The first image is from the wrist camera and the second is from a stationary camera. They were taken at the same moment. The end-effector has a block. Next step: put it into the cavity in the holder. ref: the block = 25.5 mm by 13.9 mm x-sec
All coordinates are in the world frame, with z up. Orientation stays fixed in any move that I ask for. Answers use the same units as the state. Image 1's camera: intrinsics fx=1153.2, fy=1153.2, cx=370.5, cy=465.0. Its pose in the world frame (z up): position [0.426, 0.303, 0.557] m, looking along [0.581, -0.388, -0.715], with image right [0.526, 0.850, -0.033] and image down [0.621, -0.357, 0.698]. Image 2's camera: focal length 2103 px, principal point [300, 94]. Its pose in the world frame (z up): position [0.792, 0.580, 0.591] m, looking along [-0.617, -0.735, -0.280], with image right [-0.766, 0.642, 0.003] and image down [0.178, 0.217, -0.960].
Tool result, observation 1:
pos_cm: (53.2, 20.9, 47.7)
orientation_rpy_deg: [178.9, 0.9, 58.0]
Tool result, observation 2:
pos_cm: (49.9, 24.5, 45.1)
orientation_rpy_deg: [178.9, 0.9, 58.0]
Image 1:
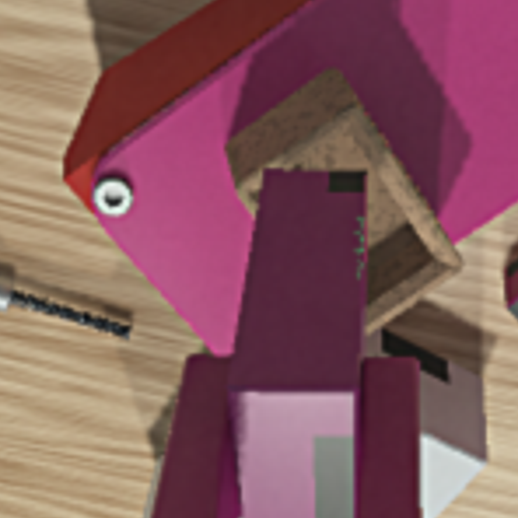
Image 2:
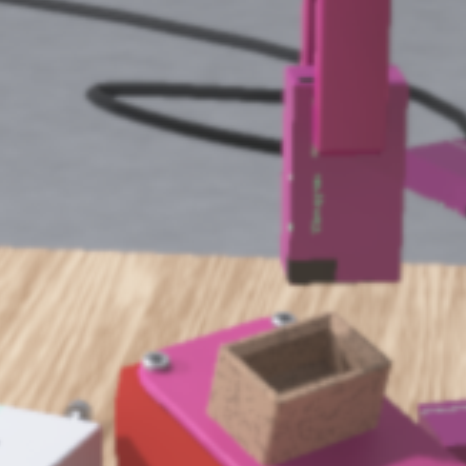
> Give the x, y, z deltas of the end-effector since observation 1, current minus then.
(-3.3, 3.6, -2.6)
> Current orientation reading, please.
[178.9, 0.9, 58.0]
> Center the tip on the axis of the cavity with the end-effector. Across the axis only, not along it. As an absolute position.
(50.8, 24.9, 45.0)
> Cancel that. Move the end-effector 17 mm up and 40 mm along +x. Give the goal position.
(53.9, 24.5, 46.8)
